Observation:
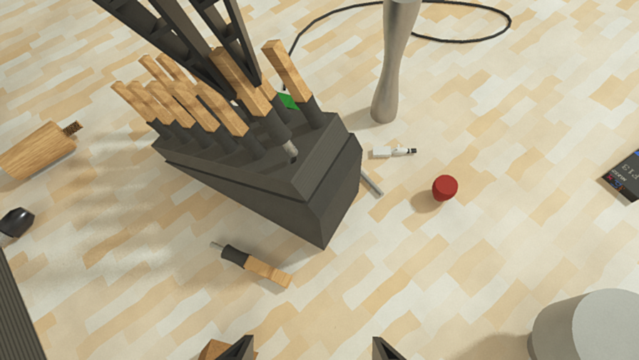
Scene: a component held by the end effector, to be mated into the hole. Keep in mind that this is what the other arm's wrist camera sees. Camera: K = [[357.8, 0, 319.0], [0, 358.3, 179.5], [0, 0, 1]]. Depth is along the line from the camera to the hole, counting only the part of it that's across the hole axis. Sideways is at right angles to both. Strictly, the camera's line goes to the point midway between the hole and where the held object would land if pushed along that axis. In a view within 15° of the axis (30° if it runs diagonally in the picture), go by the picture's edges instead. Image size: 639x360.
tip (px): (294, 153)
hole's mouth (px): (292, 160)
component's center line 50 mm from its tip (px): (249, 93)
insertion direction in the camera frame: [0.44, 0.60, 0.67]
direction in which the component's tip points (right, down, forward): [0.44, 0.60, 0.67]
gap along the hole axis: 4.7 mm
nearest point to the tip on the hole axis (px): (288, 155)
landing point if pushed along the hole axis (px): (297, 158)
